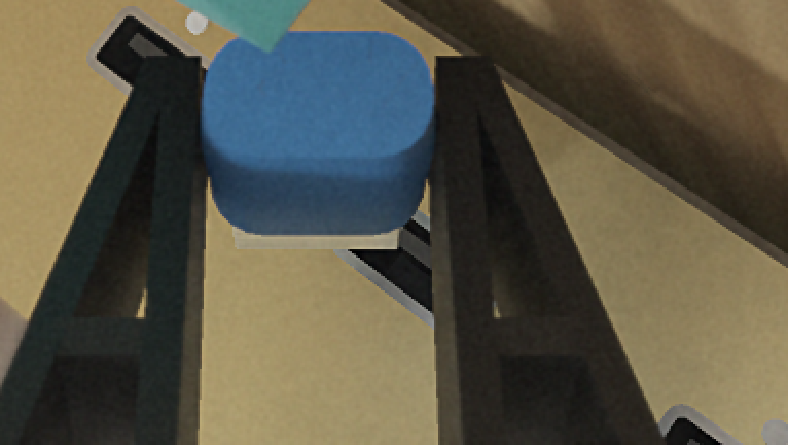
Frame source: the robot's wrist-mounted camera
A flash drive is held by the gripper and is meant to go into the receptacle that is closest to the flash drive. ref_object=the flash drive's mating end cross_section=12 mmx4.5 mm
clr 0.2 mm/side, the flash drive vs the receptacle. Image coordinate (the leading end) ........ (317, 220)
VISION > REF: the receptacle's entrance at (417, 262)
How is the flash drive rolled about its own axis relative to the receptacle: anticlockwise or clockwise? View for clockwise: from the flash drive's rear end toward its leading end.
Anticlockwise
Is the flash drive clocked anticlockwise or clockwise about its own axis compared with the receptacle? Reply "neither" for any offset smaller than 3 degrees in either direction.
Anticlockwise
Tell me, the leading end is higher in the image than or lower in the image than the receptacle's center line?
Higher
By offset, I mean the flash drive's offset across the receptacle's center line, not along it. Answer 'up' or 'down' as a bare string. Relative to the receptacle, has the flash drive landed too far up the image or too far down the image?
up
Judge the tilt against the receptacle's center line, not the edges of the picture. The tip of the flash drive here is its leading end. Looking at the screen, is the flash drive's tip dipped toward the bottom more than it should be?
No
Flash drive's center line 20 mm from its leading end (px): (318, 142)
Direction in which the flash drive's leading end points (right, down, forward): [0.00, 0.42, 0.91]
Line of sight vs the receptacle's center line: 21 degrees
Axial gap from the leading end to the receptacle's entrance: 10 mm
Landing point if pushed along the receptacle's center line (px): (357, 256)
